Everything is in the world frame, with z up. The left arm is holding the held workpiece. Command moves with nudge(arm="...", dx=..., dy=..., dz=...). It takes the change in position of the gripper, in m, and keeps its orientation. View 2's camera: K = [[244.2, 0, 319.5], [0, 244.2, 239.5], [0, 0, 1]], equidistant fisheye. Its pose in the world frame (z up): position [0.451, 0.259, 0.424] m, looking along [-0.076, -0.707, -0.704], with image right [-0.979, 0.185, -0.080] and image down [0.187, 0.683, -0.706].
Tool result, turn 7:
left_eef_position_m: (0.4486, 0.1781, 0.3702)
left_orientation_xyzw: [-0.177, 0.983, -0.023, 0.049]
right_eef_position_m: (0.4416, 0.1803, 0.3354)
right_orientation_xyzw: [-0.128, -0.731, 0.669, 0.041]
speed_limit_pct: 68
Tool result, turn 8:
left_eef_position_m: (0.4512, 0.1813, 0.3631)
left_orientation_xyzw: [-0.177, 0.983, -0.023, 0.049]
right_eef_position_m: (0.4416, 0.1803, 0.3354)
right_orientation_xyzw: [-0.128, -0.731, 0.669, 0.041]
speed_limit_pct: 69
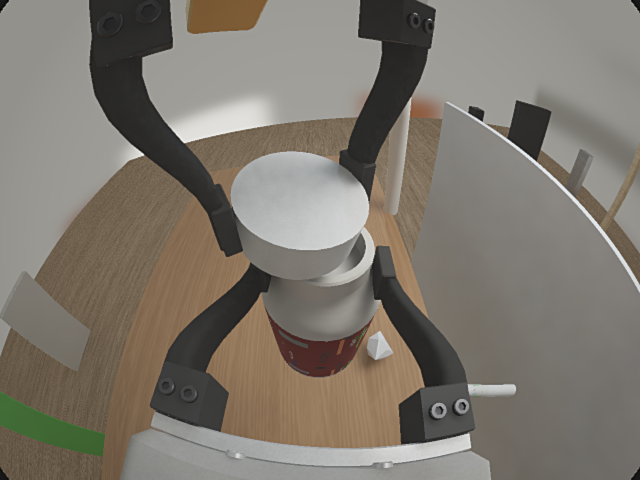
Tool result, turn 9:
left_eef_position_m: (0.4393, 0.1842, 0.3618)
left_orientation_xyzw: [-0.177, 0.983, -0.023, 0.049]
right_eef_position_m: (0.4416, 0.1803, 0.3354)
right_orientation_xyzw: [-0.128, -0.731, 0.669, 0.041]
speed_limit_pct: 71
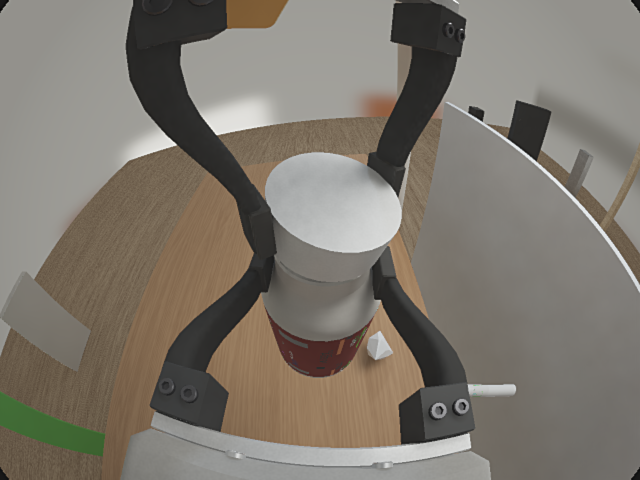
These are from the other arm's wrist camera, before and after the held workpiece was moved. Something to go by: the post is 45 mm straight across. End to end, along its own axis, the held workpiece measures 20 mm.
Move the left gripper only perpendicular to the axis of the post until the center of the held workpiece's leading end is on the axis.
nudge(arm="left", dx=0.0000, dy=-0.0002, dz=0.0000)

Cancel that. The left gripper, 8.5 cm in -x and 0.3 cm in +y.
nudge(arm="left", dx=-0.0850, dy=0.0030, dz=0.0000)
